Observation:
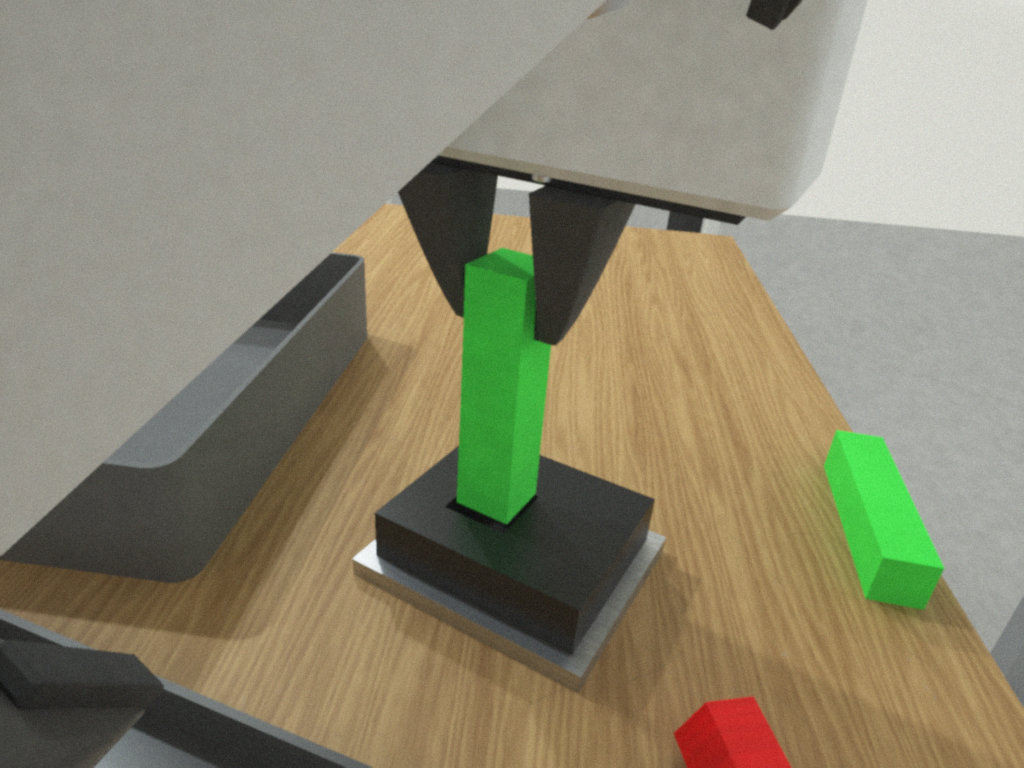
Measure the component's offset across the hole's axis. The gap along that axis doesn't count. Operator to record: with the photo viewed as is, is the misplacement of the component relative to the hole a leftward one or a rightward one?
Rightward
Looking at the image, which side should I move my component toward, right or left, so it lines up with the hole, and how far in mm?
Left, 1.4 mm
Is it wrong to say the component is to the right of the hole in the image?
No
